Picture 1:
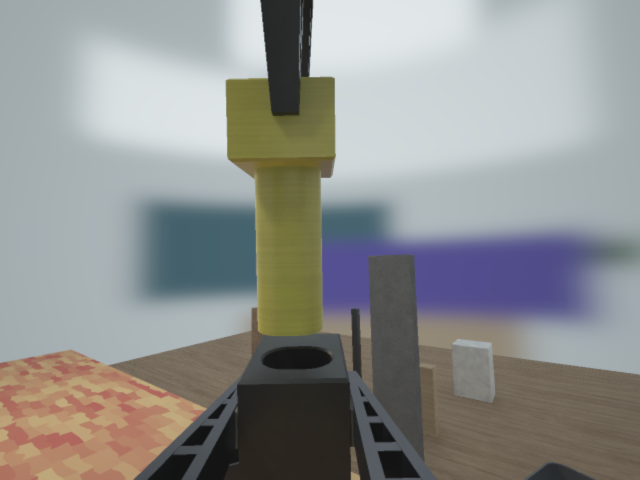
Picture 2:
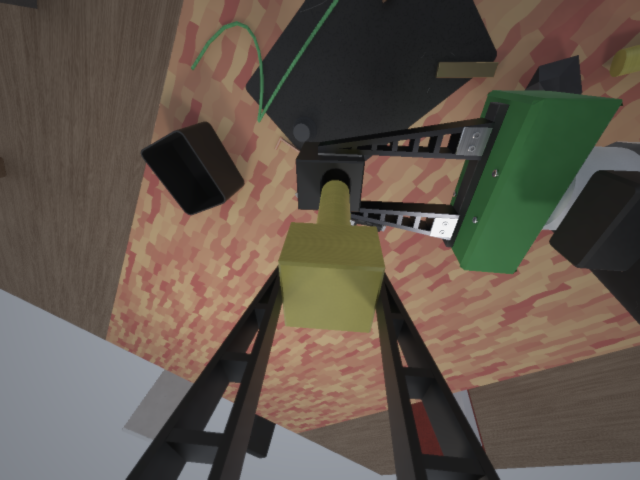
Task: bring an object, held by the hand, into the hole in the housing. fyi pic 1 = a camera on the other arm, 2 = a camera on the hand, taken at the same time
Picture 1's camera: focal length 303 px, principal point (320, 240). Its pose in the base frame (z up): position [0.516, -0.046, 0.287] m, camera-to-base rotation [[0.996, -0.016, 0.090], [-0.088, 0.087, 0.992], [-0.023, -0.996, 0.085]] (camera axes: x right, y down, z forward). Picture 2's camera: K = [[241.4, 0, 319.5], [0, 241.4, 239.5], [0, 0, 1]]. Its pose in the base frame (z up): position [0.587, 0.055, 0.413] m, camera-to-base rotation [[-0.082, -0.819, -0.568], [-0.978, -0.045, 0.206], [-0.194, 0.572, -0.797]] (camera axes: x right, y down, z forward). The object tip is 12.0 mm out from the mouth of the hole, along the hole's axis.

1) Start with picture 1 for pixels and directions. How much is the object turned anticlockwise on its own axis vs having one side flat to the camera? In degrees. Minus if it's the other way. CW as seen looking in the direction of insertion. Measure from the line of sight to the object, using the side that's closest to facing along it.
-6.5
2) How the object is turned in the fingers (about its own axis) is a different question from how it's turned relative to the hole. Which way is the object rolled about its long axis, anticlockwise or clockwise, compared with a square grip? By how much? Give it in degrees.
0.0°
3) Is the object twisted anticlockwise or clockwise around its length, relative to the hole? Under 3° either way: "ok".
ok
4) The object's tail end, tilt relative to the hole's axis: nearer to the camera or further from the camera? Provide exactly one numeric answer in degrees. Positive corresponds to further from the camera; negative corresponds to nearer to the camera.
0.0
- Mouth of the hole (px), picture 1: (297, 356)
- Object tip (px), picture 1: (290, 327)
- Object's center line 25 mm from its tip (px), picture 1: (289, 266)
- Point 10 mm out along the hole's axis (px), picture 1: (296, 332)
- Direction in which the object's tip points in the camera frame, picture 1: [0.01, 1.00, 0.03]
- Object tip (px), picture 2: (335, 198)
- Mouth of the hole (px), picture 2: (335, 188)
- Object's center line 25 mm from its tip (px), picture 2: (333, 216)
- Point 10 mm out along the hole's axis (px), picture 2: (335, 193)
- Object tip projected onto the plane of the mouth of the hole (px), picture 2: (335, 191)
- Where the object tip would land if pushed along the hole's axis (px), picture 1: (291, 356)
